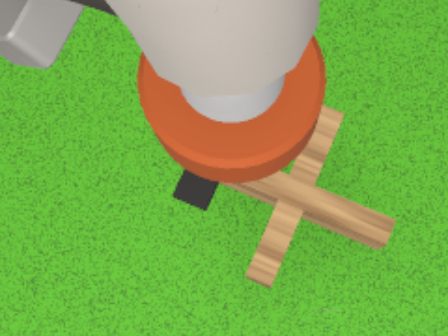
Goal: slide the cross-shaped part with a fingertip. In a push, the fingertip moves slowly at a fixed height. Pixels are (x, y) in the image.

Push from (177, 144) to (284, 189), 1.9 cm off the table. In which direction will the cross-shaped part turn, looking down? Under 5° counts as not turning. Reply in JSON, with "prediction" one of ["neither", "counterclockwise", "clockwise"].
{"prediction": "neither"}
